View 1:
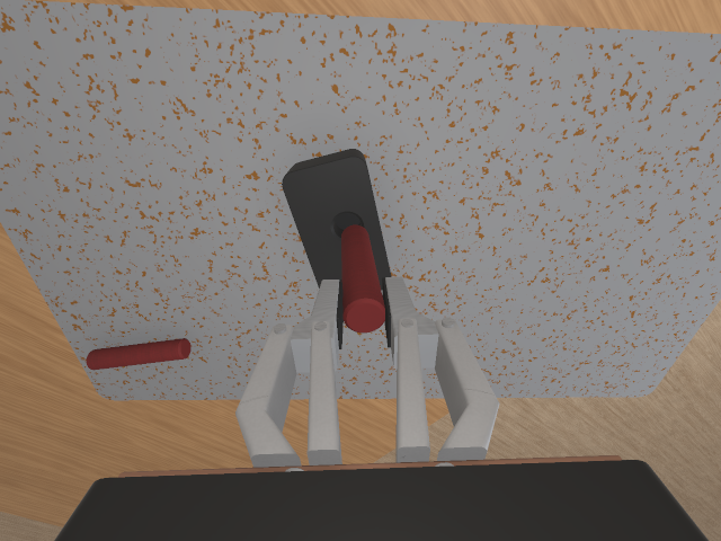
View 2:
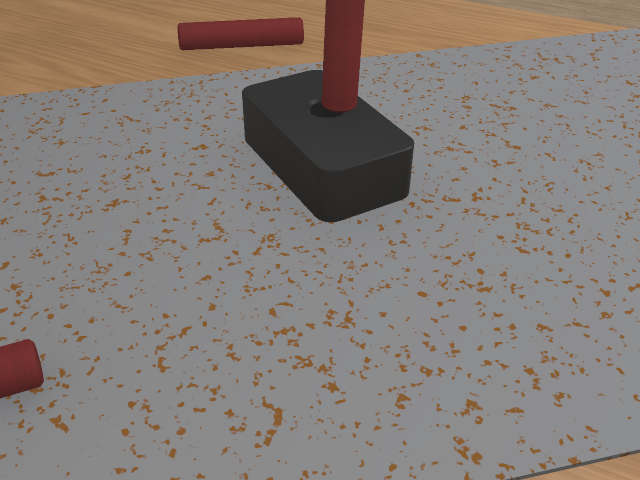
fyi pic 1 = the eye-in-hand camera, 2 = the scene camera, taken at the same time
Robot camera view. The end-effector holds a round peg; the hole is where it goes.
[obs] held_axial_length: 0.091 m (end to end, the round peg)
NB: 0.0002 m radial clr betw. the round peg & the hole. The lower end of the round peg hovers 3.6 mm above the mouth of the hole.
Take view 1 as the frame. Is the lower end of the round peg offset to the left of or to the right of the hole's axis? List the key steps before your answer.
Tip at (354, 237), hole at (347, 227)
Gap along the axis ≈ 3.6 mm
Pushed straight in, it lands at (354, 235)
Its miss has a component of 7.2 px to the right
Scale that way ≈ 1.41 px/mm
Offset = 7.2 / 1.41 = 5.1 mm
Answer: Right
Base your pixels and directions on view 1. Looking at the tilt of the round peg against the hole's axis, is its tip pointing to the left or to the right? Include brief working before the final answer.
Tip at (354, 237)
50 mm back along its center line: (359, 272)
If it were straight, that would be at (356, 272)
The difference has a component of 2.8 px to the right
At about 1.78 px/mm, that's 2.8 / 1.78 = 1.6 mm
Its back end leans asin(1.6 / 50) = 2° that way, so its tip points to the left
Answer: Left
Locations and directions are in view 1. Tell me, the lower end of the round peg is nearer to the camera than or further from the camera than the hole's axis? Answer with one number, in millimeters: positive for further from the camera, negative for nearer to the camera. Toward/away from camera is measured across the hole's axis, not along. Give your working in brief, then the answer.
View 1: tip at (354, 237), hole at (347, 227)
View 2: tip at (339, 105), hole at (326, 107)
Let g be the gap along the axis, d the offset away from view 1's camera, and s the offset to the right in view 1
s ≈ 5.1 mm
In view 1 it looks 6.8 mm out along the axis: 0.37 g + 0.93 d - 0.03 s = 6.8
In view 2 it looks 1.1 mm out along the axis: 0.88 g - 0.46 d + 0.14 s = 1.1
Solving: g = 3.6 mm, d = 6.0 mm
Answer: 6.0
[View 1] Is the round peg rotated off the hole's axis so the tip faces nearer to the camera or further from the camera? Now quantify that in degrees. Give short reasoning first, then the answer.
Tip at (354, 237)
50 mm back along its center line: (359, 272)
If it were straight, that would be at (356, 272)
The difference has a component of 0.3 px nearer to the camera
At about 1.55 px/mm, that's 0.3 / 1.55 = 0.2 mm
Its back end leans asin(0.2 / 50) = 0° that way
Answer: 0 degrees
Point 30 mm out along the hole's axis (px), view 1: (347, 245)
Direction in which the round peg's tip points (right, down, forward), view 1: [-0.06, -0.49, 0.87]
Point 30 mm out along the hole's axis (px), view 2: (327, 56)
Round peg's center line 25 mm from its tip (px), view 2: (341, 62)
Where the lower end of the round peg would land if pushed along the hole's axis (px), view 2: (338, 111)
